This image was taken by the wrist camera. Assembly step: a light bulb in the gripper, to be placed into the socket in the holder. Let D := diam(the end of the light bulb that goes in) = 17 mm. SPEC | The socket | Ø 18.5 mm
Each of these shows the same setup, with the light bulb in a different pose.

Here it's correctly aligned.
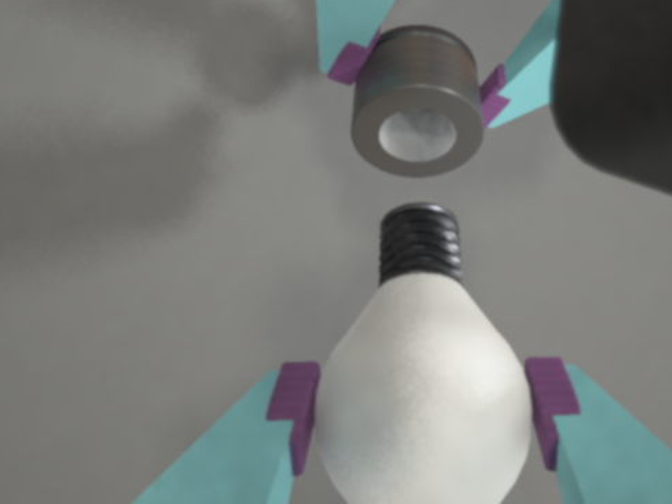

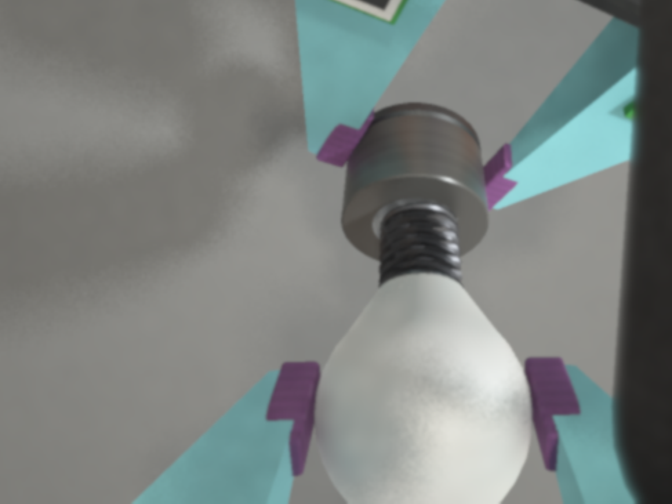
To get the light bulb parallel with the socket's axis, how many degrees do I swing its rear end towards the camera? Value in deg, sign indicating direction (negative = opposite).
3

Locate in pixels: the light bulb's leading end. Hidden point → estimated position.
x=419, y=224

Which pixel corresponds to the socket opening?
x=415, y=225

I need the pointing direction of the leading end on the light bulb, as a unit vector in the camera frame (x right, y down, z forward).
[-0.01, -0.77, 0.64]

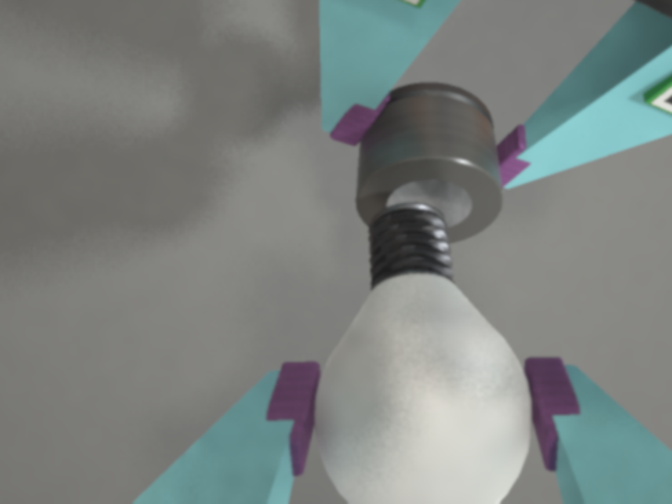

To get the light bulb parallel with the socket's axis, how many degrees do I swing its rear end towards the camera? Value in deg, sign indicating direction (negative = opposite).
0

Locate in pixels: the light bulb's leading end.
x=407, y=224

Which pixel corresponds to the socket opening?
x=429, y=206

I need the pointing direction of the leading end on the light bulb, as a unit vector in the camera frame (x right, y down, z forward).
[-0.08, -0.77, 0.64]

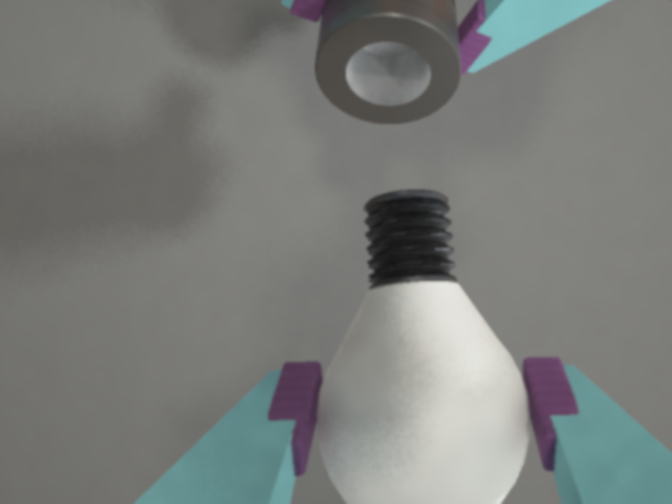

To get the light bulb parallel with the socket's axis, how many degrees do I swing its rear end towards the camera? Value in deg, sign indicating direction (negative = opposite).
19

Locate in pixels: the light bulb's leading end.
x=406, y=201

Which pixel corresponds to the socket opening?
x=388, y=75

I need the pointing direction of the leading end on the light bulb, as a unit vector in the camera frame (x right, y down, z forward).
[-0.08, -0.94, 0.33]

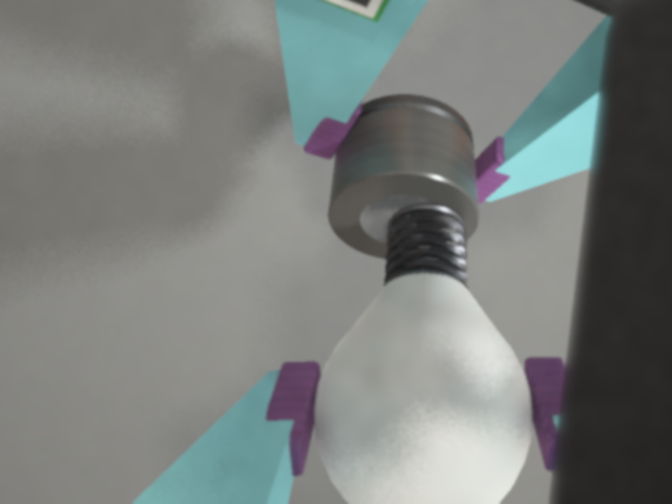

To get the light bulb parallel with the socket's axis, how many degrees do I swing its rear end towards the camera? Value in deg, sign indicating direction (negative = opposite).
0

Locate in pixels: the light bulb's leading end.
x=426, y=225

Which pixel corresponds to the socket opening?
x=403, y=221

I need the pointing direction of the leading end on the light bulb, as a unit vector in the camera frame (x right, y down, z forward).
[0.03, -0.76, 0.65]

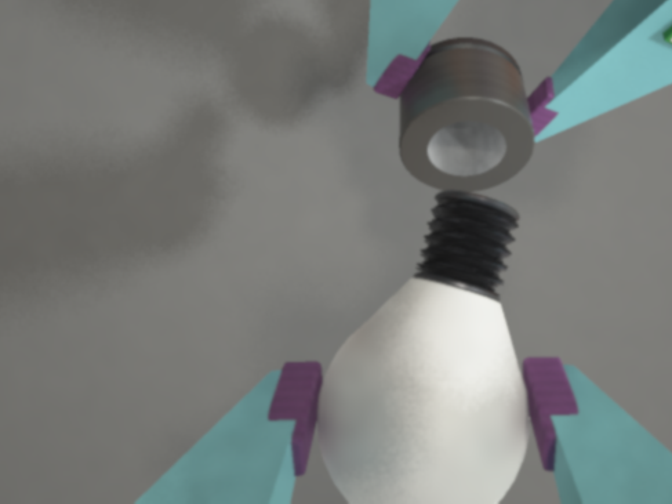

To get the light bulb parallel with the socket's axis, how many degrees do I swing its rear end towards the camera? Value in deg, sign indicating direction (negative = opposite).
25

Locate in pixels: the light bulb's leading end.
x=478, y=204

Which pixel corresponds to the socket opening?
x=466, y=149

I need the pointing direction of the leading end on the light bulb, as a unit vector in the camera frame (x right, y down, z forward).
[0.28, -0.93, 0.25]

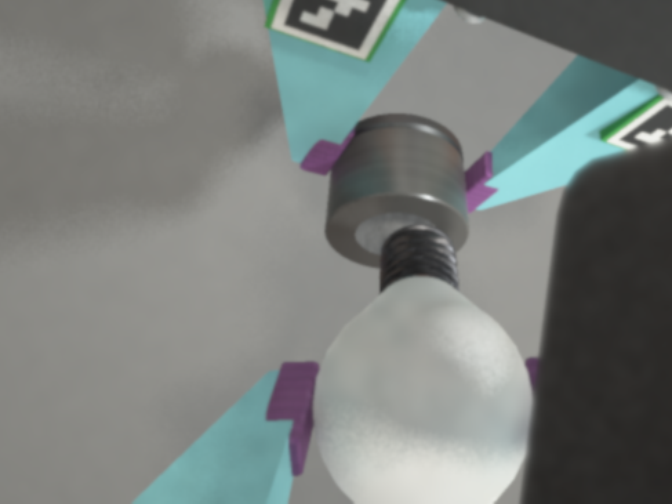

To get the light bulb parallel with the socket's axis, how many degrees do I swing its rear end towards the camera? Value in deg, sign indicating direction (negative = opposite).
-19

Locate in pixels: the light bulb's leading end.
x=418, y=252

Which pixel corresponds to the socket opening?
x=397, y=236

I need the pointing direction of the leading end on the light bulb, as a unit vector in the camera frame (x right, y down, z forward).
[-0.02, -0.55, 0.84]

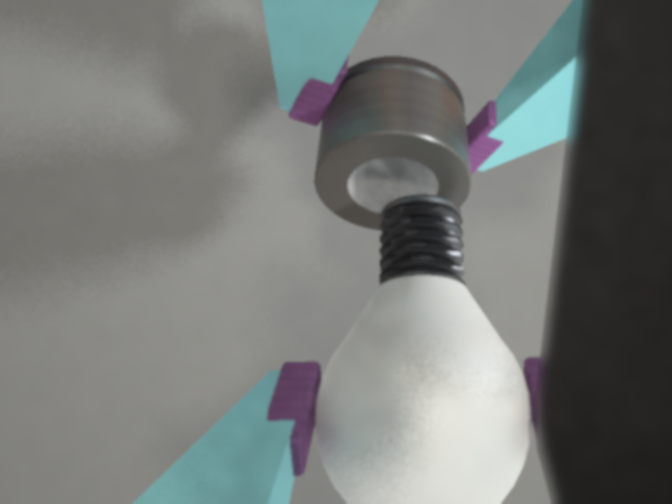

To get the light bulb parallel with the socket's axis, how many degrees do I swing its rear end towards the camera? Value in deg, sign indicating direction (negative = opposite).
9

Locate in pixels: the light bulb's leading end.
x=421, y=212

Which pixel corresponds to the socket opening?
x=393, y=187

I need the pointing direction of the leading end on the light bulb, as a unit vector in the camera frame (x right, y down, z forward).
[-0.01, -0.86, 0.52]
